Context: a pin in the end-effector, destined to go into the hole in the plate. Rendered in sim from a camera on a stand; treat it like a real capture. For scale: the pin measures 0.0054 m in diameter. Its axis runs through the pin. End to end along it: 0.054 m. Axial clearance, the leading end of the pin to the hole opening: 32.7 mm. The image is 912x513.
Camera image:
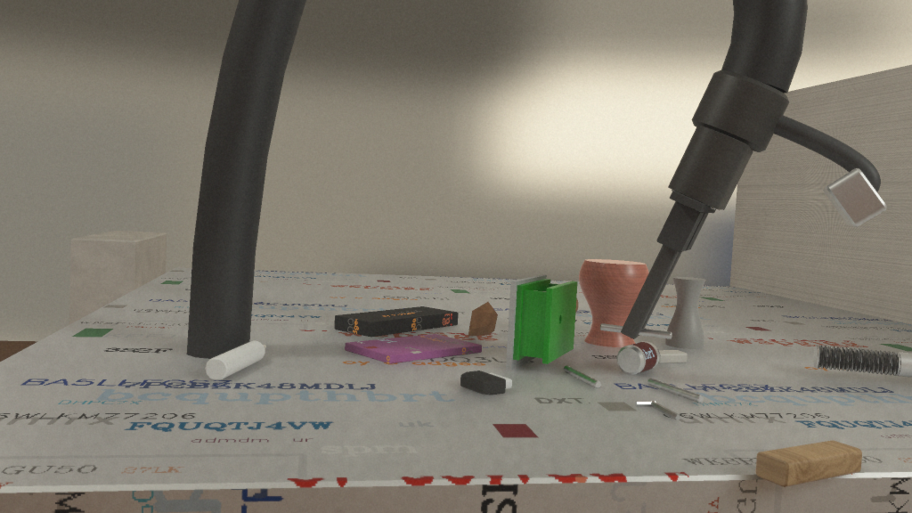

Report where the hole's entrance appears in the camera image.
(560, 319)

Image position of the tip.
(600, 326)

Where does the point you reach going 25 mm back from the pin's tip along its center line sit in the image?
(633, 330)

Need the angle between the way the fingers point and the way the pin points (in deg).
69

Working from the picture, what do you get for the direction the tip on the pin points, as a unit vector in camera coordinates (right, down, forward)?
[-0.91, -0.08, 0.40]

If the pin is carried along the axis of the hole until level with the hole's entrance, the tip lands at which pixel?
(560, 322)

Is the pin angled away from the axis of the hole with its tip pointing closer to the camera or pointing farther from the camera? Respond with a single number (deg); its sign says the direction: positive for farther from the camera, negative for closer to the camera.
+1

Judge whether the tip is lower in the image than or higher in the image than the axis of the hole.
Lower

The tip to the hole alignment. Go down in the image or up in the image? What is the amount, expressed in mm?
2.3 mm up

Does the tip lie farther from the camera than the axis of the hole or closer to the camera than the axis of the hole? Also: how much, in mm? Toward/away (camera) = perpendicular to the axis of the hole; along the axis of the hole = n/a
Can't tell exactly from this view: somewhere between 10.0 mm closer and 3.0 mm farther. I'd look again from closer, or from another side.
